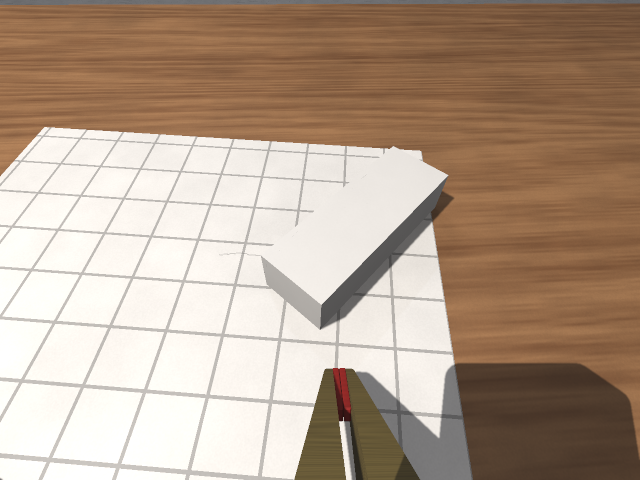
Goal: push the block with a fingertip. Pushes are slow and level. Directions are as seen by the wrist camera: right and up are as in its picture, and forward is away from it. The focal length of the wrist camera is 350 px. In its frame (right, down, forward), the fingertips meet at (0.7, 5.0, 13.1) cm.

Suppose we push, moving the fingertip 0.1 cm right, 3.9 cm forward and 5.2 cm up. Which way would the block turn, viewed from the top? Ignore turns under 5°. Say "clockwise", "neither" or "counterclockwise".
clockwise

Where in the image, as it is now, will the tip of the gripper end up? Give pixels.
(337, 235)

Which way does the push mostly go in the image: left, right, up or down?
up
